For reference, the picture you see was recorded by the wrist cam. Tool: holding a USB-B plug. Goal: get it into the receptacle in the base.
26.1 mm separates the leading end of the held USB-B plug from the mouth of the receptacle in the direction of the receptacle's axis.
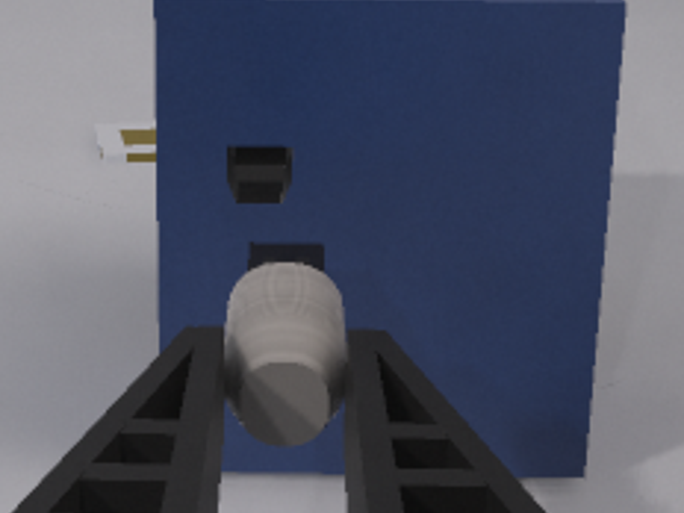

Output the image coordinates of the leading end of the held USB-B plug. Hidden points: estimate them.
(286, 273)

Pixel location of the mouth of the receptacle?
(259, 175)

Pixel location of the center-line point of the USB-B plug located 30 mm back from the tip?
(284, 395)

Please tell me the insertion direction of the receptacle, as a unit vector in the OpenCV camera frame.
[0.02, -0.33, 0.94]

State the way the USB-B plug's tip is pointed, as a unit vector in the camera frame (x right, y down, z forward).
[0.02, -0.33, 0.94]

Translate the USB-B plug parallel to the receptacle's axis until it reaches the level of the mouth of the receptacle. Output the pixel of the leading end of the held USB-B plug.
(287, 195)

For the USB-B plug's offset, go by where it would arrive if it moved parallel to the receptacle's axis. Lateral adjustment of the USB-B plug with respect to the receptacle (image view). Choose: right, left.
Left

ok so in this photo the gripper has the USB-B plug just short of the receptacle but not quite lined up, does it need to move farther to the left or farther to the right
farther to the left

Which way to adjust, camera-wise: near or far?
Near.

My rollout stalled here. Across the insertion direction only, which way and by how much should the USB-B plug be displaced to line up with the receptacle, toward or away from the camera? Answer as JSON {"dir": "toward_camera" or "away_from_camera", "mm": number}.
{"dir": "toward_camera", "mm": 2.6}

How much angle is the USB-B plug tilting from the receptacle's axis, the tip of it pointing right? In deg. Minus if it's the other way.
0

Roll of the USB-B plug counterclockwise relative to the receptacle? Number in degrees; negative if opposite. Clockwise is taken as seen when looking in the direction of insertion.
0
